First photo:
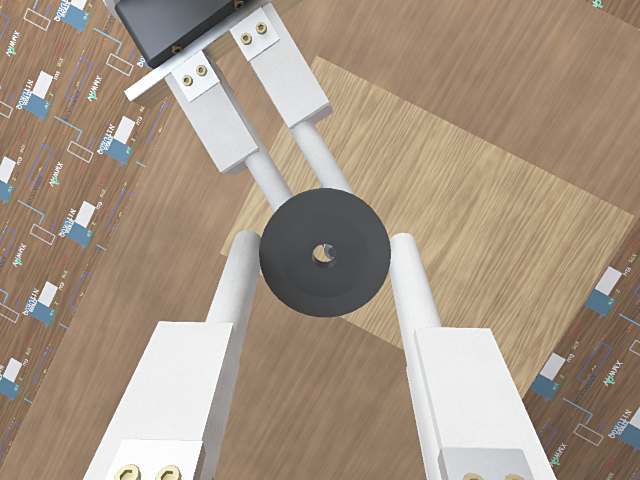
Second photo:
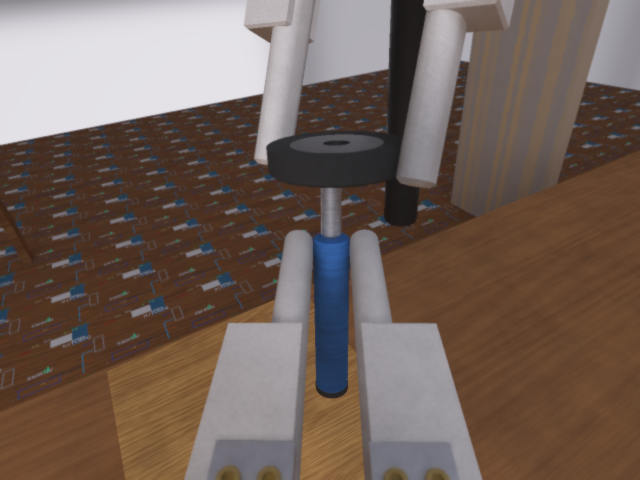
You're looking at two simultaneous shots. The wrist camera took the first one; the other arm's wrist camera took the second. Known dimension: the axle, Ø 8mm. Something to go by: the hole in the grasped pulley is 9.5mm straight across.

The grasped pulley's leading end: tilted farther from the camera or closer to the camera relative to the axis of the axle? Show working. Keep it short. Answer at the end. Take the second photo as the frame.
If it were straight, the grasped pulley would be seen about 78° from end-on
It's seen about 76° from end-on
Its back end leans 78 - 76 = 2° closer to the camera, so its leading end points farther from the camera
Answer: Farther
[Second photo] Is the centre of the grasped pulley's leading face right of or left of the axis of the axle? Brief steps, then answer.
Leading end at [337, 168], axle at [331, 173]
Gap along the axis ≈ 2.6 mm
Pushed straight on, it lands at [337, 175]
Its miss has a component of 6.0 px right
Scale that way ≈ 2.71 px/mm
Offset = 6.0 / 2.71 = 2.2 mm
Answer: Right
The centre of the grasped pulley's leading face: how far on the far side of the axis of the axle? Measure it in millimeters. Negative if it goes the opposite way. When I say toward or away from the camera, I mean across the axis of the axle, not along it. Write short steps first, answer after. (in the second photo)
The second photo: leading end at [337, 168], axle at [331, 173]
The first photo: leading end at [324, 250], axle at [333, 252]
Let g be the gap along the axis, d the offset away from the second photo's camera, and s the offset to the right in the second photo
s ≈ 2.2 mm
In the second photo it looks 1.8 mm out along the axis: 0.97 g + 0.22 d = 1.8
In the first photo it looks -0.9 mm out along the axis: 0.31 g + 0.84 d + 0.45 s = -0.9
Solving: g = 2.6 mm, d = -3.2 mm
Answer: -3.2
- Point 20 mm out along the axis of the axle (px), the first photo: [334, 269]
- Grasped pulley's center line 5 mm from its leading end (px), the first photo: [324, 253]
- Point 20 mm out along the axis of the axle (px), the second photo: [330, 117]
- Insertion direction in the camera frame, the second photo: [0.01, 0.93, 0.38]
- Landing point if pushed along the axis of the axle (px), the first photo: [325, 248]
